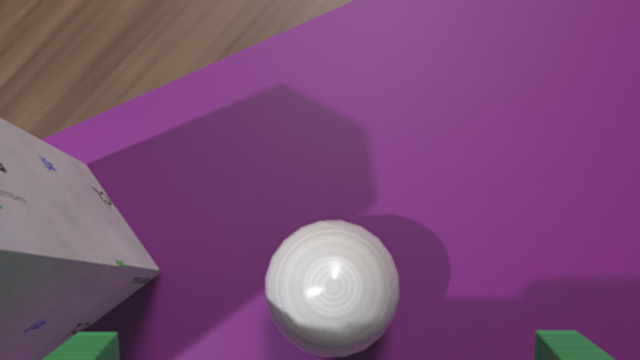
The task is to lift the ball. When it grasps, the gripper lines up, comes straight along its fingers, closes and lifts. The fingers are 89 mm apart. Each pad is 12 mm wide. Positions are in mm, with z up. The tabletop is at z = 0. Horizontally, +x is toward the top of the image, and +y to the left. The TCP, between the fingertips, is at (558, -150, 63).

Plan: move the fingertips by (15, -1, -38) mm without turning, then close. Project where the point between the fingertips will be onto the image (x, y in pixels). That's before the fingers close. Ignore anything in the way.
(328, 287)

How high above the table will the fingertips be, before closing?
25 mm

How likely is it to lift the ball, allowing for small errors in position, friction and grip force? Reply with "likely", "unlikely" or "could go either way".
could go either way
